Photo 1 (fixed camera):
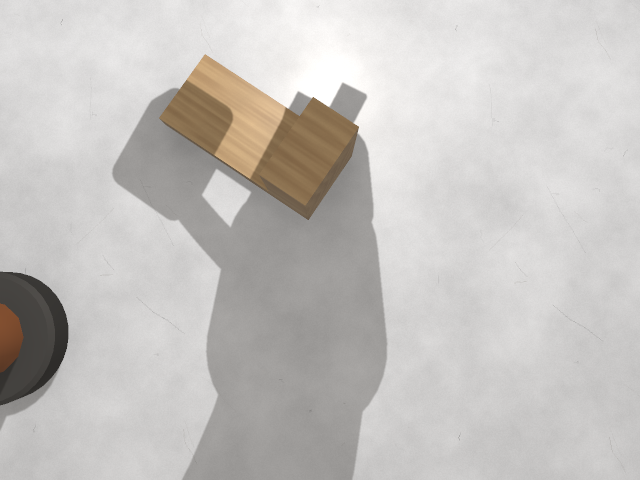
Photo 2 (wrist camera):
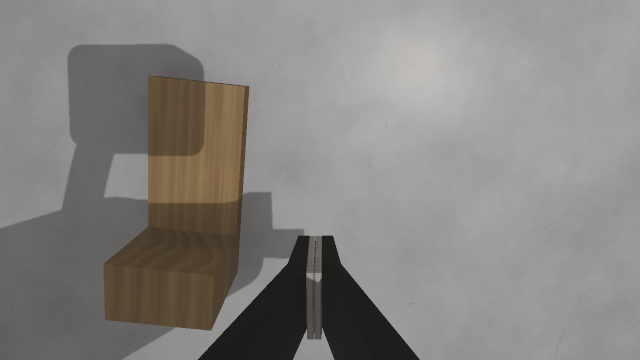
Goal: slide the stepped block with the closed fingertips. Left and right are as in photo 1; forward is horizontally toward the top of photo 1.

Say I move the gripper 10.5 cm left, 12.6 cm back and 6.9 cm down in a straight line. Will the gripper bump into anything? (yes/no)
no
